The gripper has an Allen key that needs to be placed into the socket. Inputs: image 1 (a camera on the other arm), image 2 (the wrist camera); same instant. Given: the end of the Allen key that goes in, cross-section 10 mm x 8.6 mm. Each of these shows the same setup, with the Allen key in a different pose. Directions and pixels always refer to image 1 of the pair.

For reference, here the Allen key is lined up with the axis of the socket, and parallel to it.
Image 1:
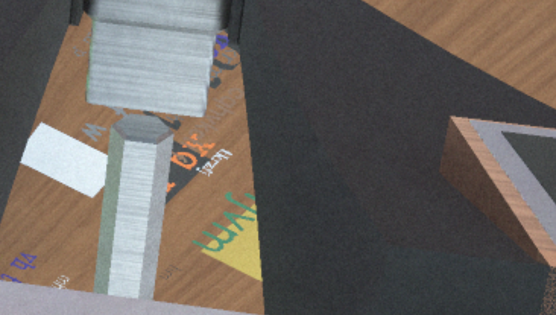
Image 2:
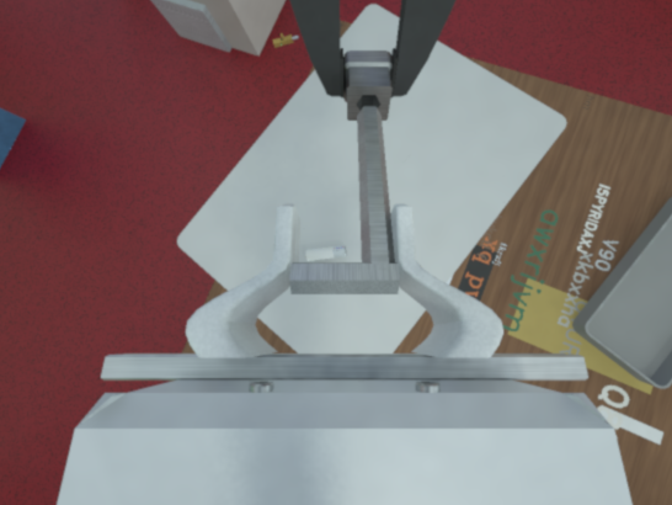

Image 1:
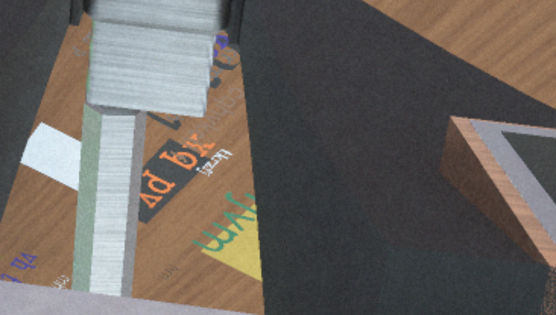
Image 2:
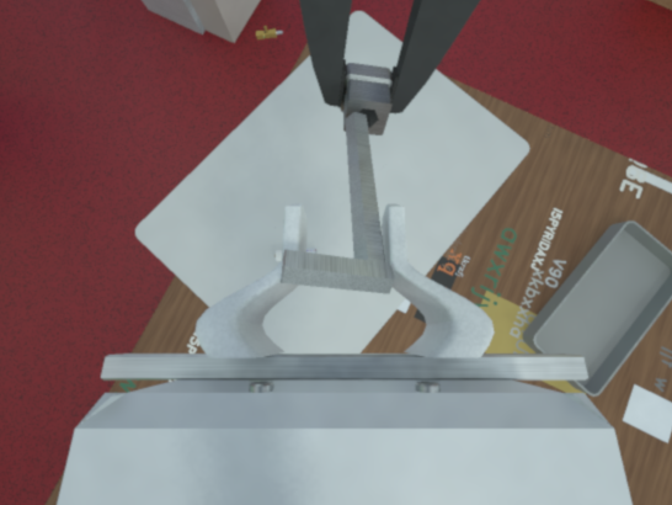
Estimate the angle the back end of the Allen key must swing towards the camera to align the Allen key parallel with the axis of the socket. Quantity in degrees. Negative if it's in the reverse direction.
-3.7
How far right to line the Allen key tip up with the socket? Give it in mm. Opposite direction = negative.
4.6
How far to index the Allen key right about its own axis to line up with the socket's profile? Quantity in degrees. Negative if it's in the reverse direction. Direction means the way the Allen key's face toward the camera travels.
-10.1
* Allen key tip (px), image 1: (116, 100)
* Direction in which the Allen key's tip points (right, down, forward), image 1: [0.07, -0.96, -0.26]

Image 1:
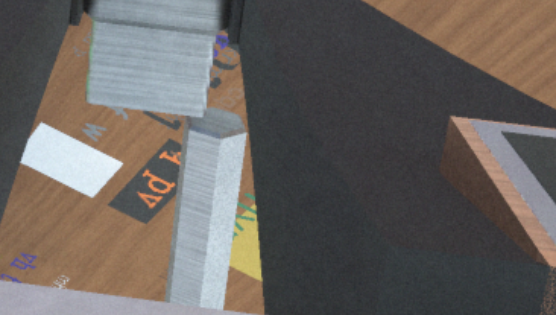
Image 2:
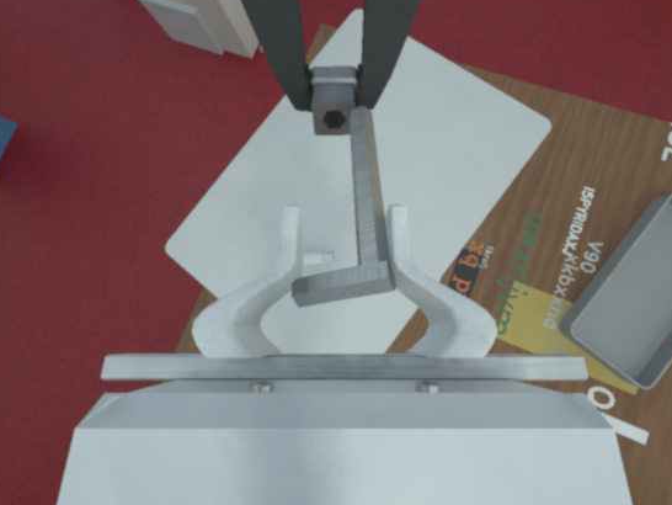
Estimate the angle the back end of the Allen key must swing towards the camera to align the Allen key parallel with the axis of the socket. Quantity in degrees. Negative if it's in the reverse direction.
0.0
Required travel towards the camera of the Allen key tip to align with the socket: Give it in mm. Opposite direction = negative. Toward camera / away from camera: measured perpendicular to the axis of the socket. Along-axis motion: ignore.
-3.5
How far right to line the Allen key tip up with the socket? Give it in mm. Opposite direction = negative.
-11.0
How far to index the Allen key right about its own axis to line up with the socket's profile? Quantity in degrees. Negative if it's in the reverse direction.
22.5
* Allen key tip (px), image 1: (216, 119)
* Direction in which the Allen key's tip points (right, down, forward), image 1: [0.08, -0.94, -0.32]

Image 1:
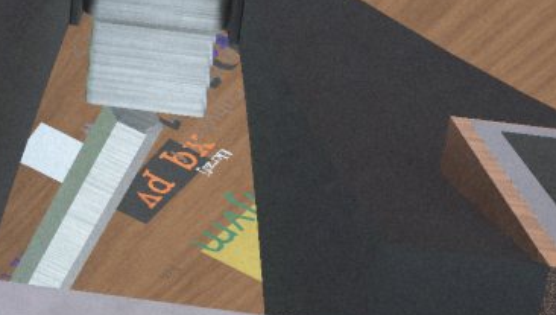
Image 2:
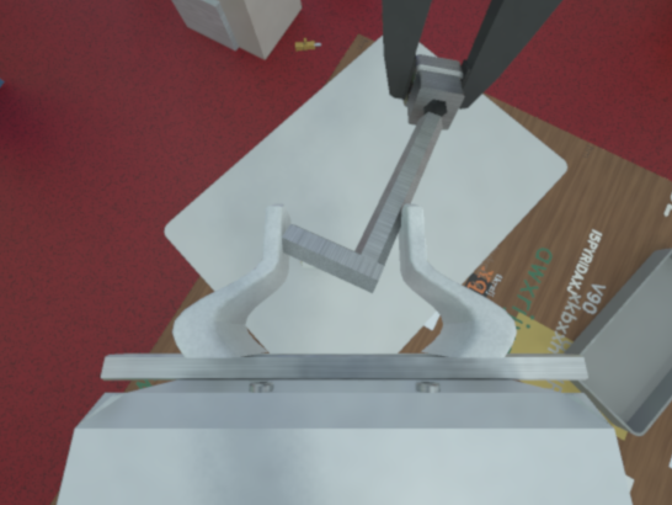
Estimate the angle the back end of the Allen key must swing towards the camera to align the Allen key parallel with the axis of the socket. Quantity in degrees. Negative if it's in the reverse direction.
5.9
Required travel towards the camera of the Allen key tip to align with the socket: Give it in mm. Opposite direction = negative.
2.0
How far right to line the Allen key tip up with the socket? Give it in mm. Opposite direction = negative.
1.2
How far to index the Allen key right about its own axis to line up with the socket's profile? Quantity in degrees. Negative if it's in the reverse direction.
1.6
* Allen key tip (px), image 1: (136, 110)
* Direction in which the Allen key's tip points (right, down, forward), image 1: [0.41, -0.81, -0.41]

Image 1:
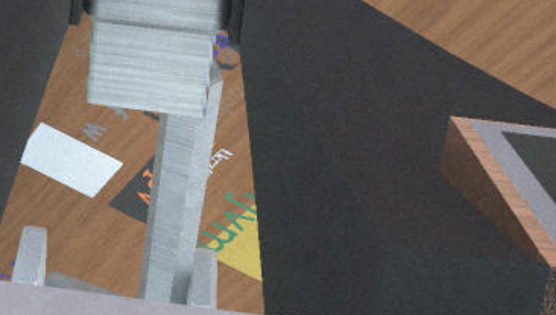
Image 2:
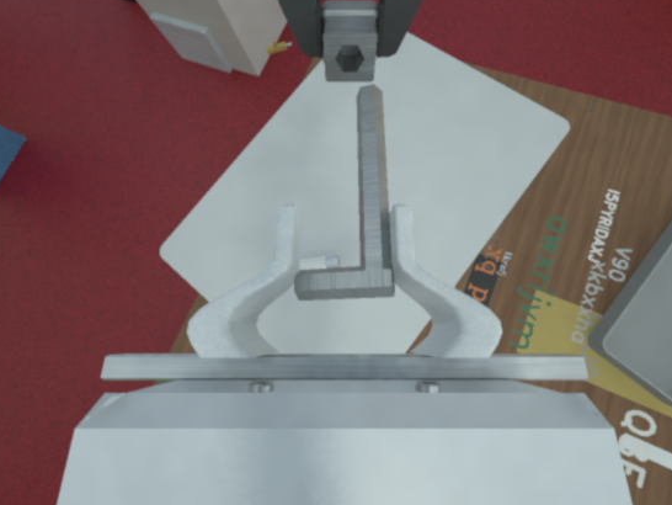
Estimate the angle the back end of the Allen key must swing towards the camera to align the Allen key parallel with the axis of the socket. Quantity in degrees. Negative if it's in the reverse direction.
15.9
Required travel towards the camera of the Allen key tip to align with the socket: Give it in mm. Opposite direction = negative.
11.9
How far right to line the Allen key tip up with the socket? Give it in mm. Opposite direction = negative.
-7.2
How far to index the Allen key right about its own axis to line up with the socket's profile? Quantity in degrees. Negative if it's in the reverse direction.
14.9
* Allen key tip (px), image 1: (194, 68)
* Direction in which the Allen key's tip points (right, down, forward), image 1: [0.06, -0.82, -0.57]
